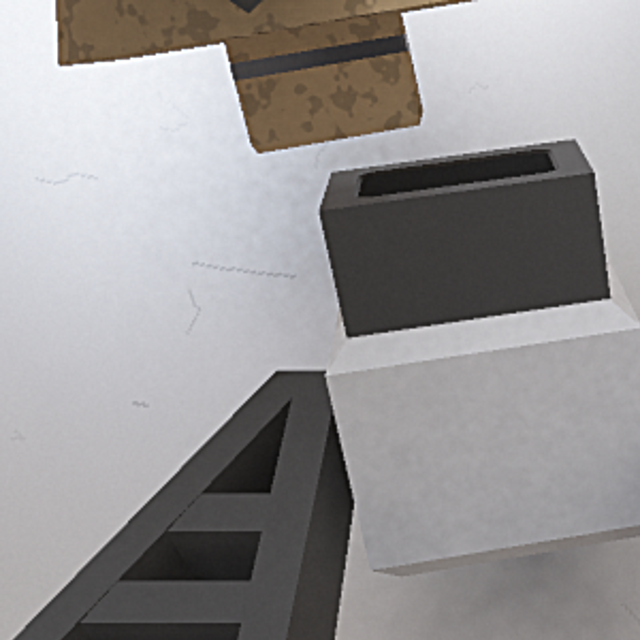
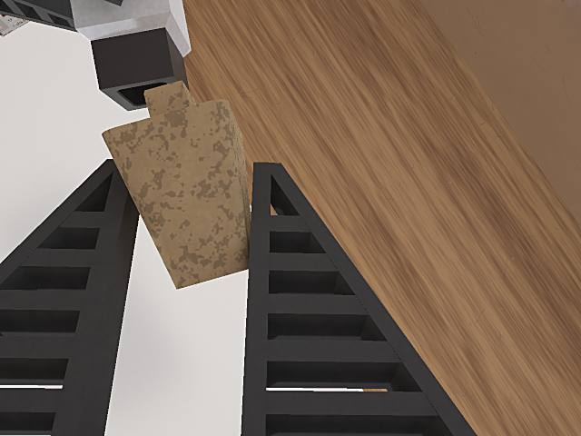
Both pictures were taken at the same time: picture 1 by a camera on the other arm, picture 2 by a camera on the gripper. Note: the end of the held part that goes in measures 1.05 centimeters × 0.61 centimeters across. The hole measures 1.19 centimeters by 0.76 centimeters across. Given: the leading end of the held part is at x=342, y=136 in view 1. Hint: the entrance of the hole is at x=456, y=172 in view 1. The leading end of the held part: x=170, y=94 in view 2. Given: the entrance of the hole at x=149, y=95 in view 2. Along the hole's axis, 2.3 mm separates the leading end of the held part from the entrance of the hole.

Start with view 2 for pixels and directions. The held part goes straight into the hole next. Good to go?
Not yet. Tilt the held part's rear end 5° left and 3° to the far side, pivoting on its tip. Move the held part 3 mm left and 7 mm to the far side. Then guide it straight in.
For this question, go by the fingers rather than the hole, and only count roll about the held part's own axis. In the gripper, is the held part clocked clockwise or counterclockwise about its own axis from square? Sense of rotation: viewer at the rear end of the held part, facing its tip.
Counterclockwise
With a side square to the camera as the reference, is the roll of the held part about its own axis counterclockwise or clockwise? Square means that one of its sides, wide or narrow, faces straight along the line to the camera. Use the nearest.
Counterclockwise
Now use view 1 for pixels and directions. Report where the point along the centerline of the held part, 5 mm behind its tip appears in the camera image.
x=322, y=53
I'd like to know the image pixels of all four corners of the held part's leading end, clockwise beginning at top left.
x=257, y=154, x=269, y=146, x=421, y=119, x=419, y=125
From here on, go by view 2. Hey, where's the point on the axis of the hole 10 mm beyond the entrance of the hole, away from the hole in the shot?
x=159, y=153
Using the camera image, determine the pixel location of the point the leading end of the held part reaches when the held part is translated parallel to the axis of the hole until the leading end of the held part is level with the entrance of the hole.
x=167, y=79
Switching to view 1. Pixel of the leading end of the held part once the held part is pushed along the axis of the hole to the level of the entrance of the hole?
x=350, y=173
